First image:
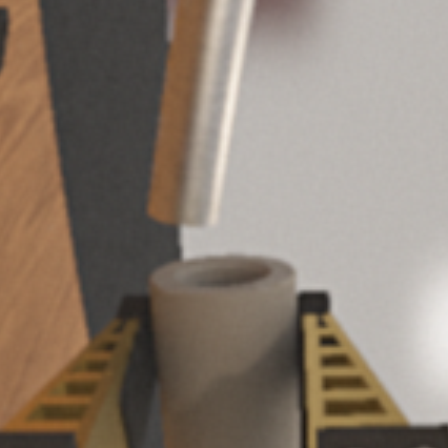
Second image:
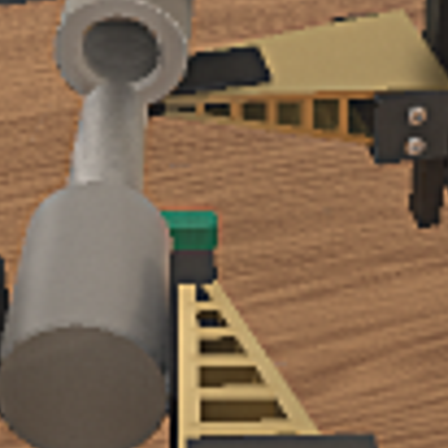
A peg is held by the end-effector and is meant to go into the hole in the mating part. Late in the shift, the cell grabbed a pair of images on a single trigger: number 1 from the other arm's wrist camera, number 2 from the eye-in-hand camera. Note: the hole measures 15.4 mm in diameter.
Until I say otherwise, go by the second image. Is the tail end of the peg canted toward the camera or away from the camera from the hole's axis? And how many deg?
Toward, 12°
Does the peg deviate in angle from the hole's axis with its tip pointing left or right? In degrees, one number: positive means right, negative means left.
-1
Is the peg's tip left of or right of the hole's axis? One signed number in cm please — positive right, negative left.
0.1
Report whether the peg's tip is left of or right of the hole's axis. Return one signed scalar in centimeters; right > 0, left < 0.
0.1
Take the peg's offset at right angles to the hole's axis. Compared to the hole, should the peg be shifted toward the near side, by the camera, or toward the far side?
Toward the near side, 6 mm.
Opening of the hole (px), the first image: (222, 272)
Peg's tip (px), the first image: (183, 215)
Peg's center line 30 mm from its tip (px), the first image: (207, 47)
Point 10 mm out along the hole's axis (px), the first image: (219, 218)
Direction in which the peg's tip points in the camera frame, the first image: [-0.18, 0.89, 0.41]
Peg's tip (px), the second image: (114, 112)
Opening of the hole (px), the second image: (120, 55)
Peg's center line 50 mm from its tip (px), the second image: (98, 239)
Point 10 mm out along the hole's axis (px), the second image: (114, 82)
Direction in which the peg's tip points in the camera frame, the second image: [-0.01, -0.56, 0.83]
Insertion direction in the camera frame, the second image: [0.05, -0.71, 0.70]
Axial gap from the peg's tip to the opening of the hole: 1.1 cm
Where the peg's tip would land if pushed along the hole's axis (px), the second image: (120, 82)
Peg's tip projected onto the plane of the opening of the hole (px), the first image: (187, 272)
